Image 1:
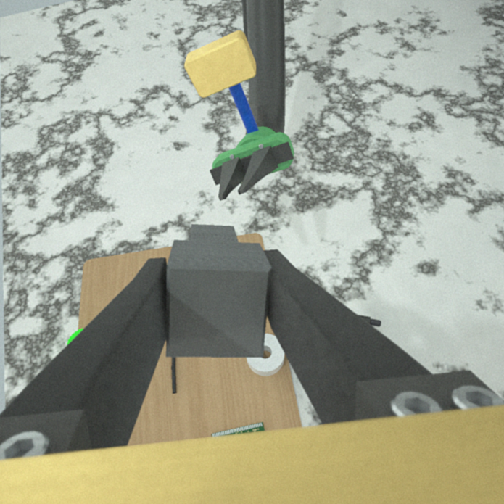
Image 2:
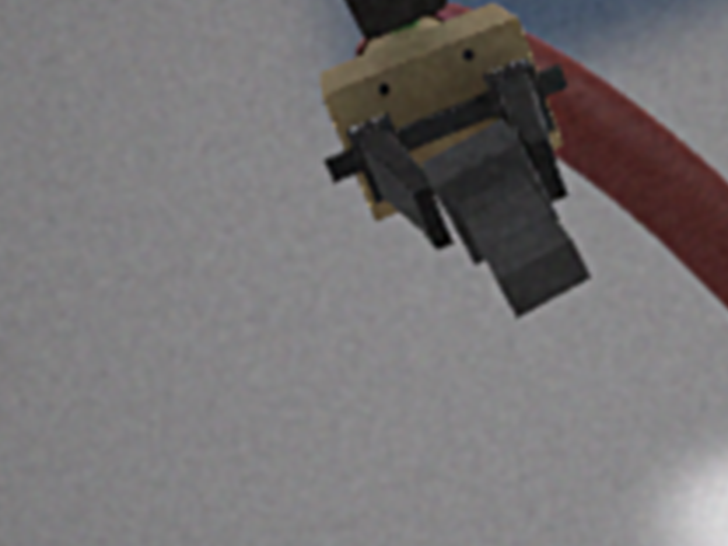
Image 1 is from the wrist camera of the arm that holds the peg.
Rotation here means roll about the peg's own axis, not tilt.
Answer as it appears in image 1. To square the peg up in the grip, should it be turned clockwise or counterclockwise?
Counterclockwise
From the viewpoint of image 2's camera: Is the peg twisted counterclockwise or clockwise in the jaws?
Counterclockwise
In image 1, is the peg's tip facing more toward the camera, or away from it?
Away
